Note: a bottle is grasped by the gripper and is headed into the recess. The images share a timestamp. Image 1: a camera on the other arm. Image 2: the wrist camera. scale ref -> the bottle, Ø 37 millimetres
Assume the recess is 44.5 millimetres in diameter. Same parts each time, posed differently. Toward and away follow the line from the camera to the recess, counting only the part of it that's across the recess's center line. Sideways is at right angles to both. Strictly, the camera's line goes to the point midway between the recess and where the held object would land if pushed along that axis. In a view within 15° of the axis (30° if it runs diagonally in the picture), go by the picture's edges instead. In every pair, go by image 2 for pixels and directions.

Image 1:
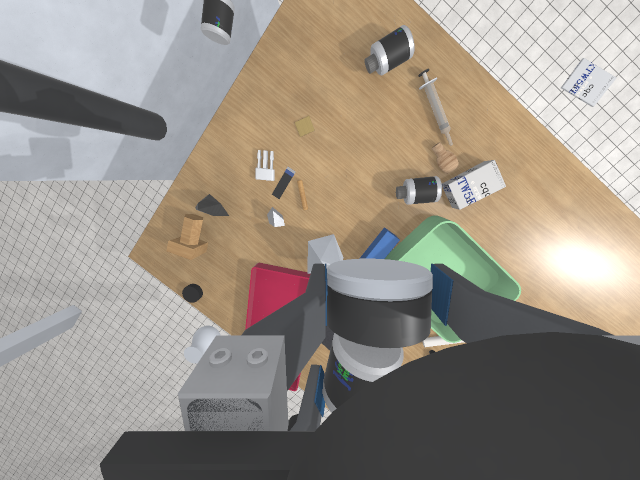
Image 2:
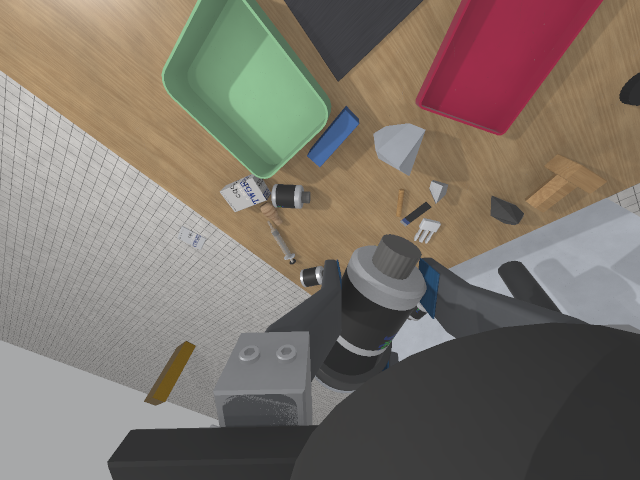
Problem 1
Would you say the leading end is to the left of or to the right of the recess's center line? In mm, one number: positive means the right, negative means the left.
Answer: 3.0
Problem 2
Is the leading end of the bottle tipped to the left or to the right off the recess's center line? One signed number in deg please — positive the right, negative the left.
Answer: -3.8
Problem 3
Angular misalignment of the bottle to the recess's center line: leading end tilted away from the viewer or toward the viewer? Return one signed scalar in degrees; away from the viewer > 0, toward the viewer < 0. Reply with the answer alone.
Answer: -20.3
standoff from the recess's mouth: 10.5 mm

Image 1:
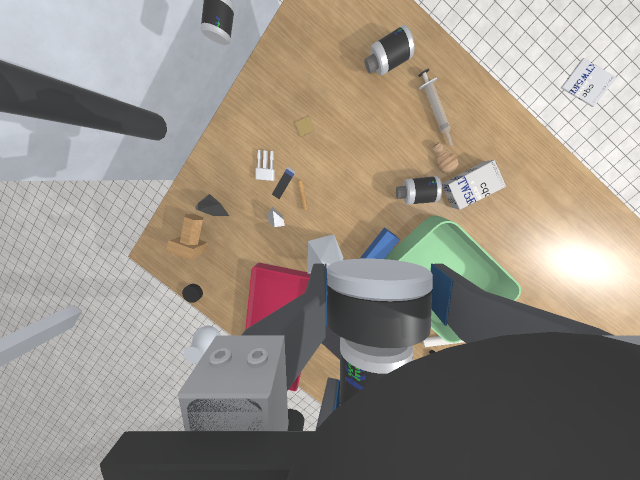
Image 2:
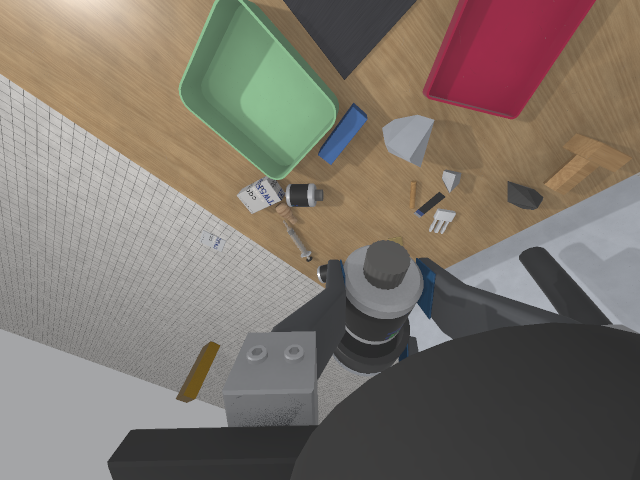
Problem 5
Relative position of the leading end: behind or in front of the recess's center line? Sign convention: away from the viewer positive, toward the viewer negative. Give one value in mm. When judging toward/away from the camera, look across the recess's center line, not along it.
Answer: 0.0
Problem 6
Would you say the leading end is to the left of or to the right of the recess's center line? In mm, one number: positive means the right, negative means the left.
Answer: 0.0
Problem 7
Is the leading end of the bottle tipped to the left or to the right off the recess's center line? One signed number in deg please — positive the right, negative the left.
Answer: 0.0
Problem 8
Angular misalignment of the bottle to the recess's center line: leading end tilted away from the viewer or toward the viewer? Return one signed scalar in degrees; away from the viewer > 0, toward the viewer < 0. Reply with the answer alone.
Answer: 0.0
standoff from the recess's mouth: 9.4 mm

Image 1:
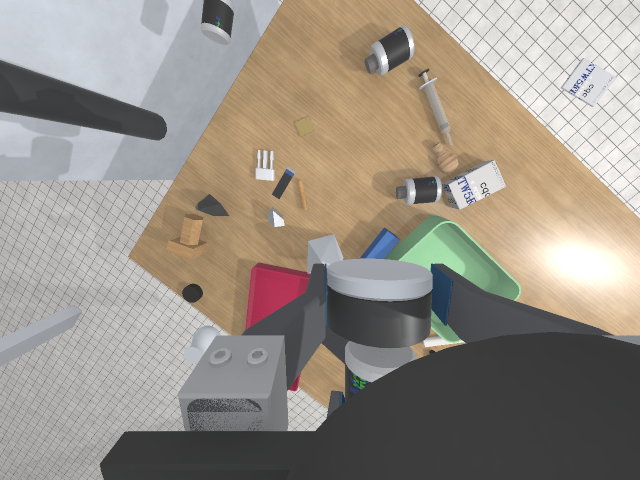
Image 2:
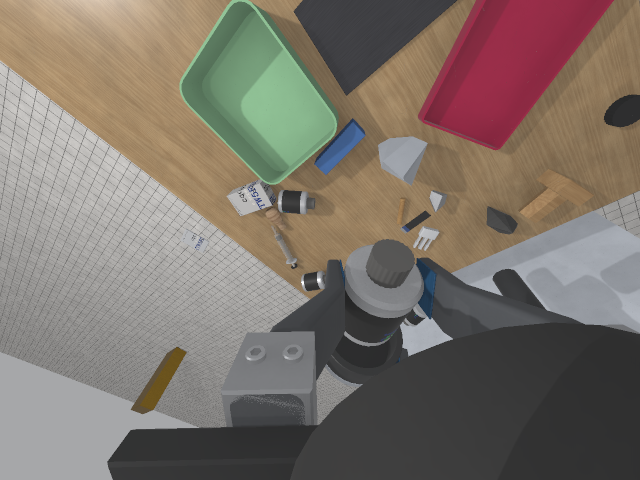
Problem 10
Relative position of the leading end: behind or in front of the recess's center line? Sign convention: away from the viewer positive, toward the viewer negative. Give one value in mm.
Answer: 0.5
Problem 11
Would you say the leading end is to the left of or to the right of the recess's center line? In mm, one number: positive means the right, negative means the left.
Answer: -3.1
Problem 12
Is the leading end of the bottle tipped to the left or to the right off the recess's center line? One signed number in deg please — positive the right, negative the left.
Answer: 0.4
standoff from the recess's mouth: 15.9 mm

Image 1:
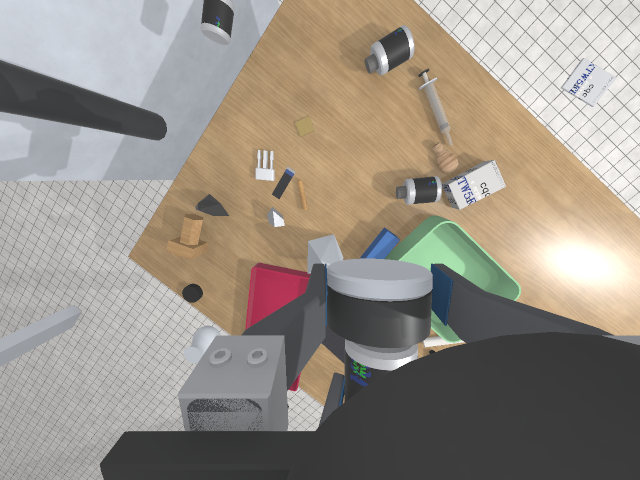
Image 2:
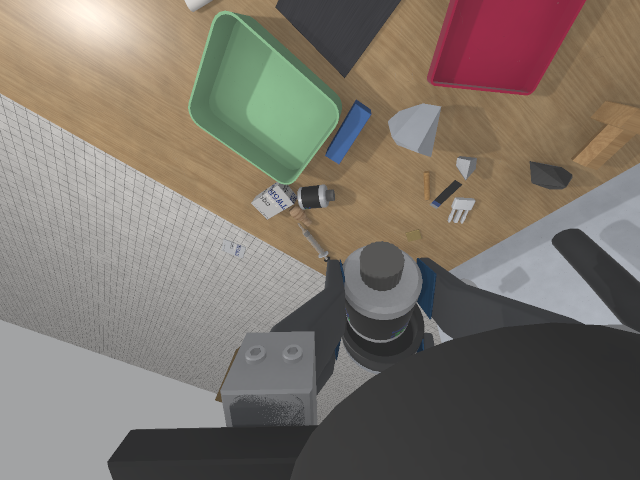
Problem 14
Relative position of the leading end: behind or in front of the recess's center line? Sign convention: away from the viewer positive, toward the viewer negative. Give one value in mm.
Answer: 0.1
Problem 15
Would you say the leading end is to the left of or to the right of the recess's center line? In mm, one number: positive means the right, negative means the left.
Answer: -2.5
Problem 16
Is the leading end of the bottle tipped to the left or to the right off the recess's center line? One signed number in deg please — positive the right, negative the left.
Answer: -0.2
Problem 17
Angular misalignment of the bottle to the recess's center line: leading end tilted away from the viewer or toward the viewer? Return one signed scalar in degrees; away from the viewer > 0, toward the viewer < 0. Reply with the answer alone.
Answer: 1.8
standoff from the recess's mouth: 8.4 mm
